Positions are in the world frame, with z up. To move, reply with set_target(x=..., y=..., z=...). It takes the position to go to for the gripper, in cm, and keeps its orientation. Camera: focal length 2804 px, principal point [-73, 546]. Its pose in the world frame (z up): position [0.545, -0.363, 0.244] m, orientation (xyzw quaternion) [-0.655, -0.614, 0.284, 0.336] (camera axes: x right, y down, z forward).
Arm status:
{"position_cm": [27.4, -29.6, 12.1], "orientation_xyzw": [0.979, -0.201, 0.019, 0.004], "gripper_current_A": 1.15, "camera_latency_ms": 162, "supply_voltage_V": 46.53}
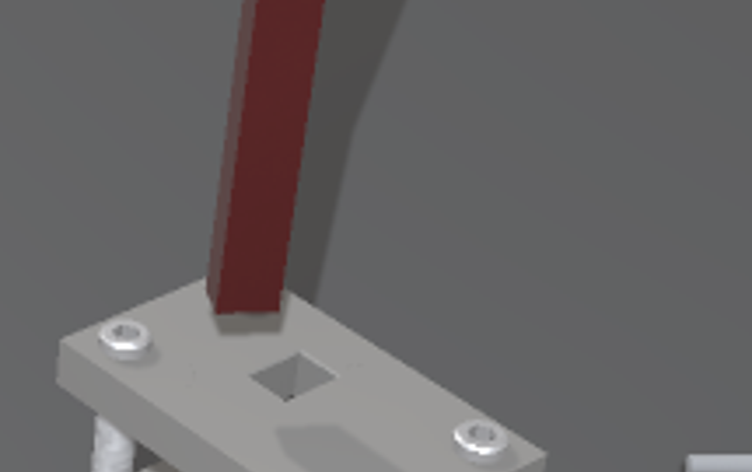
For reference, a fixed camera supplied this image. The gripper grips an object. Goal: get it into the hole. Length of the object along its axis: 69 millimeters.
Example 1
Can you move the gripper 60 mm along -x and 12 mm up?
set_target(x=21.4, y=-29.6, z=13.3)
